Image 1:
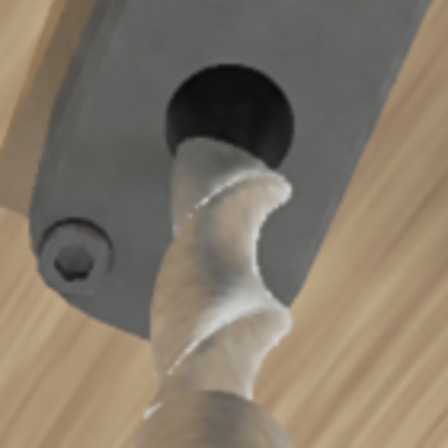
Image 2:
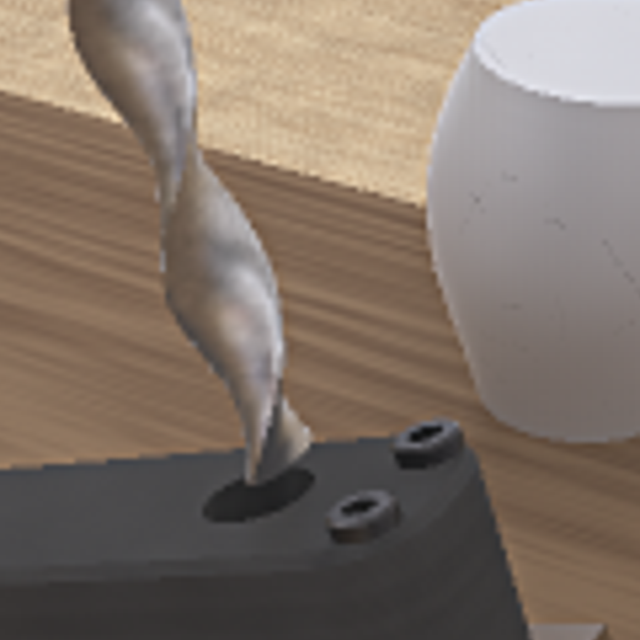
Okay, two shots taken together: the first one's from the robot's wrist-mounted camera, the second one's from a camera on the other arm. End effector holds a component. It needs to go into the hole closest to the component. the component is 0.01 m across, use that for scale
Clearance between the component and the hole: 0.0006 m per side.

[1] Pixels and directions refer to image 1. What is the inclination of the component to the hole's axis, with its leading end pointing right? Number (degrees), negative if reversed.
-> 2

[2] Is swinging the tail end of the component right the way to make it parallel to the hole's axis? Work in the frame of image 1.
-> yes

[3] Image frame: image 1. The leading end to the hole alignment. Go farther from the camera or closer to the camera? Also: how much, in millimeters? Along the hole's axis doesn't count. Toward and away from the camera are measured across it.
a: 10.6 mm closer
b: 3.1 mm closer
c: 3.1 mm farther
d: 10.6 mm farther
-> b

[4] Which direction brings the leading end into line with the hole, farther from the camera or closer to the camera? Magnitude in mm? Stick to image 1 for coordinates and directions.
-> closer, 3.1 mm
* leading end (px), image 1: (231, 172)
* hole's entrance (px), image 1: (229, 126)
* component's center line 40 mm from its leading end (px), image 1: (216, 395)
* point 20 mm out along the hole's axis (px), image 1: (232, 215)
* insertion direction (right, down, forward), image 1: [0.03, -0.17, 0.98]
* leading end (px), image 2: (279, 458)
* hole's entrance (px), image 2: (258, 494)
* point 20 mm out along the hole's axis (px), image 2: (192, 303)
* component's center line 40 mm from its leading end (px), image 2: (140, 60)
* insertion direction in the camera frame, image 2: [0.34, 0.84, 0.42]
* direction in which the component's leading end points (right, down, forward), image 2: [0.35, 0.82, 0.45]
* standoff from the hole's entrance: 3.0 mm
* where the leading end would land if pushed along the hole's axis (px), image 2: (288, 486)
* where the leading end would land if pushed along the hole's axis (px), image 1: (230, 160)
